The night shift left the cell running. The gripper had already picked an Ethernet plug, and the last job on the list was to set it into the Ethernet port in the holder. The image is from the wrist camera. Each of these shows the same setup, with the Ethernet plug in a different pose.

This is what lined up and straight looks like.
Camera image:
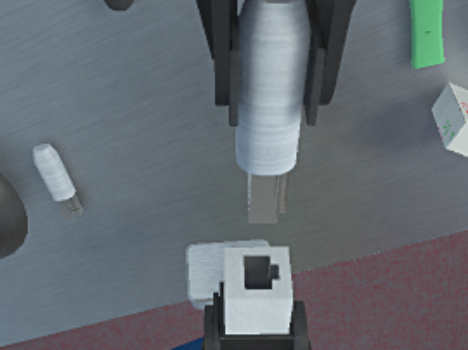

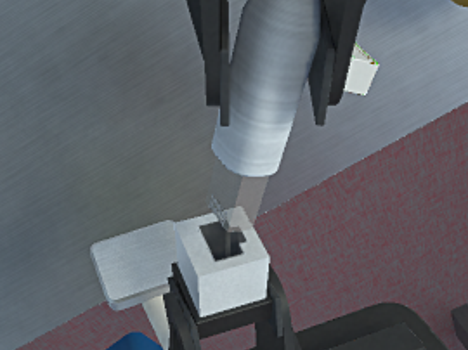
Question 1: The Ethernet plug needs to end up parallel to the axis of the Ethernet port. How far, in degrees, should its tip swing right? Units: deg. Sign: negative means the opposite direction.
13
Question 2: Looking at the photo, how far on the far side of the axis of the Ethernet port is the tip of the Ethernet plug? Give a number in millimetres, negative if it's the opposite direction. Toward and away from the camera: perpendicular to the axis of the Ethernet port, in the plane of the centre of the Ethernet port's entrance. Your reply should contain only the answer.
0
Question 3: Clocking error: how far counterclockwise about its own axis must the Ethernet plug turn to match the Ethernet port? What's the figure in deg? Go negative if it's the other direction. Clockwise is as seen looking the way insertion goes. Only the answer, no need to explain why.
-6
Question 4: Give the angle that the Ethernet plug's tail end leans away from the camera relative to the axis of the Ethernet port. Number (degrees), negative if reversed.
10
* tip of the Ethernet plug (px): (228, 216)
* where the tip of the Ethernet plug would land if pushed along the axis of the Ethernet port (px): (227, 239)

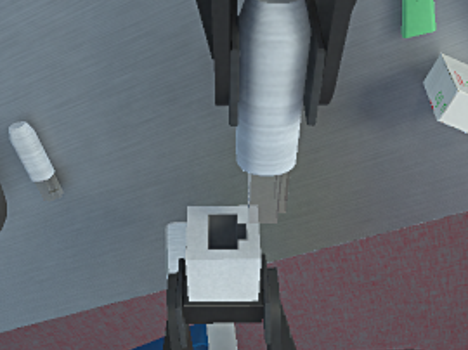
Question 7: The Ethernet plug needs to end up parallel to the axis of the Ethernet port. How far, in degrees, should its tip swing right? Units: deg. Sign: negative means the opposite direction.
0
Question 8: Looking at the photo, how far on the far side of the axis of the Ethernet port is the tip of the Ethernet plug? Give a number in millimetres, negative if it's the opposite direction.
2
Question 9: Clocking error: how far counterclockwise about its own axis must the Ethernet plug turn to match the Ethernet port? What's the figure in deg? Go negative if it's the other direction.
0
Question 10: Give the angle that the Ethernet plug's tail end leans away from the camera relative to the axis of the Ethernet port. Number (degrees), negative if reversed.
0
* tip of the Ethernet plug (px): (262, 206)
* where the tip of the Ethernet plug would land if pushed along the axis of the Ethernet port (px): (260, 228)
